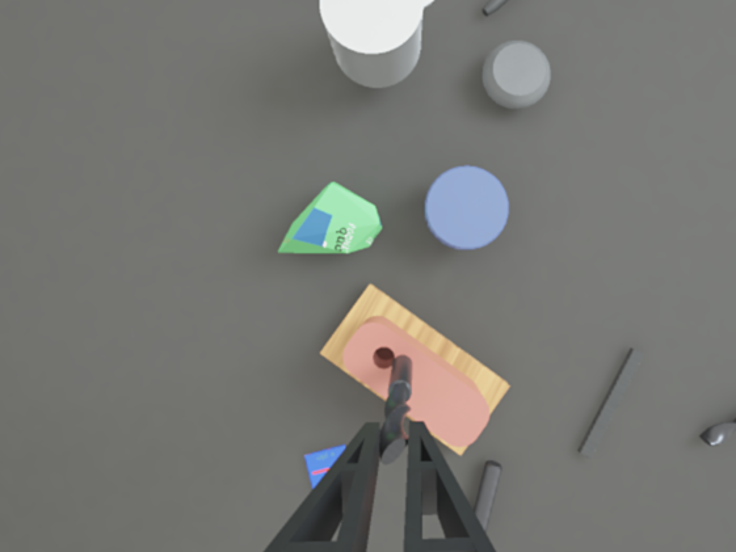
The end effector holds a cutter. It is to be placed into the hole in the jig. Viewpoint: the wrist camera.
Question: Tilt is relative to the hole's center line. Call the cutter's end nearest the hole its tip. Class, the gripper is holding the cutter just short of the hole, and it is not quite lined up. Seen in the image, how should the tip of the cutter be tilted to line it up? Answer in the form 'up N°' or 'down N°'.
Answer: down 5°
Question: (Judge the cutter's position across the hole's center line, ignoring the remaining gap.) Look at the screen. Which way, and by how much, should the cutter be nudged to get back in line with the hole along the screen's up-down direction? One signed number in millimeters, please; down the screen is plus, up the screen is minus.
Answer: -3.0 mm
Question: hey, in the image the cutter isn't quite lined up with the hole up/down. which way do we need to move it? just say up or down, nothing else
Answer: up
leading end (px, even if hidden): (402, 364)
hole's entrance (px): (383, 357)
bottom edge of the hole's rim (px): (383, 369)
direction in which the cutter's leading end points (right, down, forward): [0.01, -0.05, 1.00]
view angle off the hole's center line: 12 deg
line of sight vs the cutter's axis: 17 deg
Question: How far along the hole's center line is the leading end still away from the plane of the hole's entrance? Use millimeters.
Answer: Hard to tell from nearly end-on: roughly 0 to 21 mm. A side view would help.
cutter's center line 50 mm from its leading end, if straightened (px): (401, 392)
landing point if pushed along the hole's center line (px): (402, 363)
